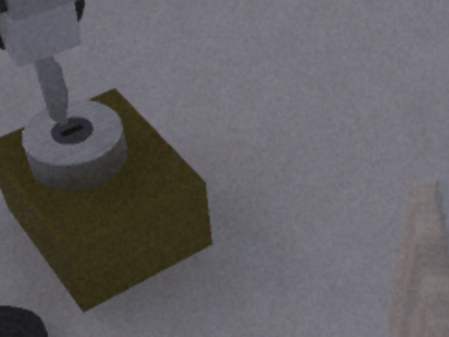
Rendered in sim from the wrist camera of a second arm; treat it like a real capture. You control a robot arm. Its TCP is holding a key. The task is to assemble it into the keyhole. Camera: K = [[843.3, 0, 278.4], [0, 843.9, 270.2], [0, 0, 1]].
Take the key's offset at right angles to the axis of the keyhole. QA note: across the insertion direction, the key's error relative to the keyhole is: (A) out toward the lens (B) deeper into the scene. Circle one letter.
A

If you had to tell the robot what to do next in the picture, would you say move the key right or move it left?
I'd say move it right.

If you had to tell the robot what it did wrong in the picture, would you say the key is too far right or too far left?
I'd say it's too far left.
